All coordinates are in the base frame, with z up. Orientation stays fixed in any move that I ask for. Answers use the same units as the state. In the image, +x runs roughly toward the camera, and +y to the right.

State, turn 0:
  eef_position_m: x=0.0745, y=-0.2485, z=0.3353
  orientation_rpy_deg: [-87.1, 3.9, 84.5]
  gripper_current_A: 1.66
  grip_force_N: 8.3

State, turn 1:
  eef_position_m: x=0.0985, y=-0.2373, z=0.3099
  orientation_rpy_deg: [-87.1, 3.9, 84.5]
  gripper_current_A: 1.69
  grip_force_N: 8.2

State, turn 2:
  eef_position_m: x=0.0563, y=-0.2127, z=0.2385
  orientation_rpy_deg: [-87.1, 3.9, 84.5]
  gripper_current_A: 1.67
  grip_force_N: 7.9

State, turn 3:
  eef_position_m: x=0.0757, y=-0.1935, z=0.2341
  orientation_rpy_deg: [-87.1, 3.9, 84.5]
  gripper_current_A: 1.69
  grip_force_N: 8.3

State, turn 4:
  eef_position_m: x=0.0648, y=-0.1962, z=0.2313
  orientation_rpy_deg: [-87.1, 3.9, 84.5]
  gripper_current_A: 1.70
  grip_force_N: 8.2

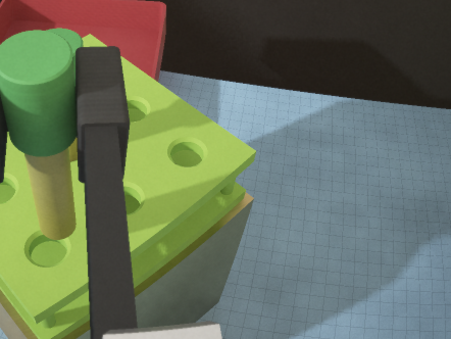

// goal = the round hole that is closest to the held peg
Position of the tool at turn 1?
x=0.0985, y=-0.2373, z=0.3099
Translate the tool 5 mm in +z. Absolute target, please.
x=0.0648, y=-0.1962, z=0.2363
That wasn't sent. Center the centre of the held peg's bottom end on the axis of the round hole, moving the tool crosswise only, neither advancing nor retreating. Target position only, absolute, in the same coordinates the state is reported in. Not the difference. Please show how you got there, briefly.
Now at x=0.0648, y=-0.1962, z=0.2313
Move by x=0.0035, y=-0.0042, z=0.0000
x: 0.0648 + 0.0035 = 0.0683
y: -0.1962 - 0.0042 = -0.2004
z: 0.2313 + 0.0000 = 0.2313
Answer: x=0.0683, y=-0.2004, z=0.2313
